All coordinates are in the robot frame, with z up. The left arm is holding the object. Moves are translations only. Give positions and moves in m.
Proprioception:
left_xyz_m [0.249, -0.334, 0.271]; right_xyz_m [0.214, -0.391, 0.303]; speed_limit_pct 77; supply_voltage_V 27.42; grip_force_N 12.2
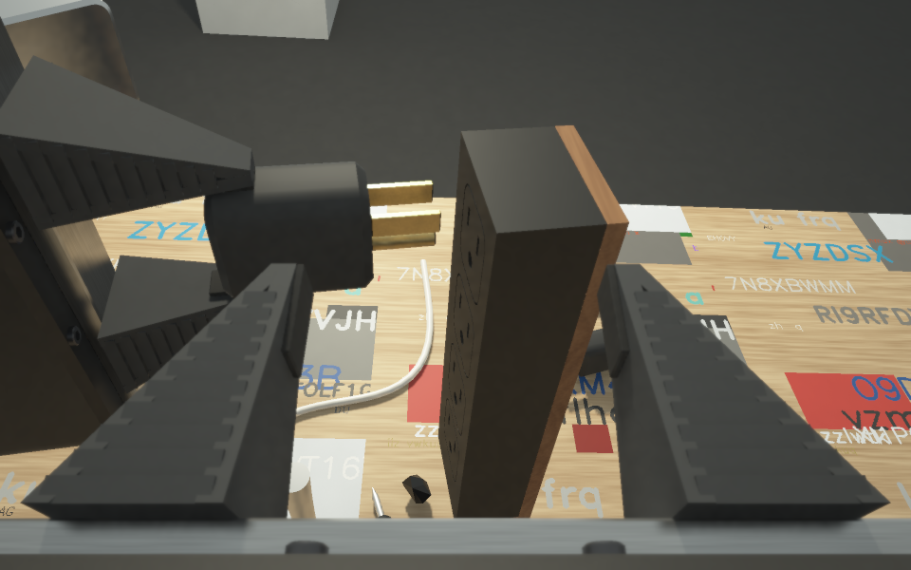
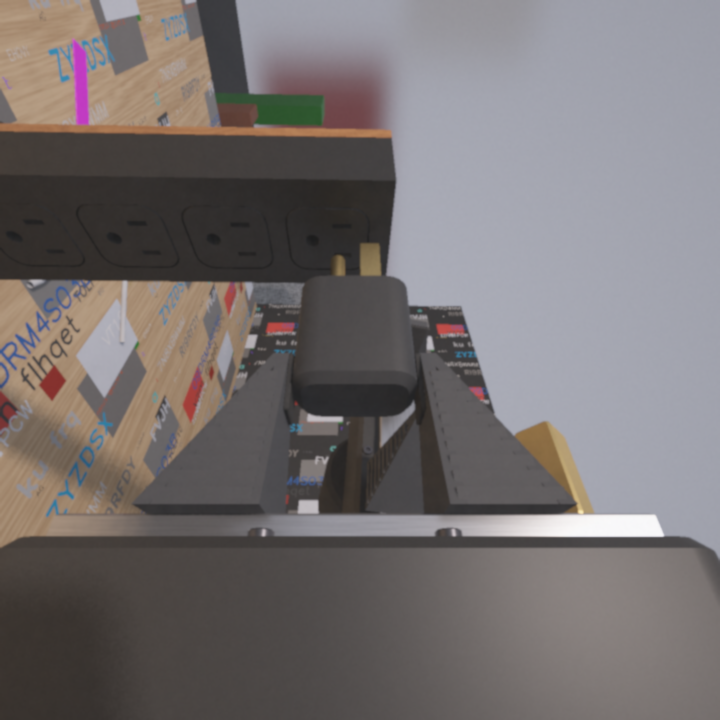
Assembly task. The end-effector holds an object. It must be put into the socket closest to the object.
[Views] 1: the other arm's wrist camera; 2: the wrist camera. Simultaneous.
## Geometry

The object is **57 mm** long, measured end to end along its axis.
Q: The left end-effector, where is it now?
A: [0.249, -0.334, 0.271]
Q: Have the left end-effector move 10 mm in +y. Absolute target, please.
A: [0.249, -0.324, 0.271]
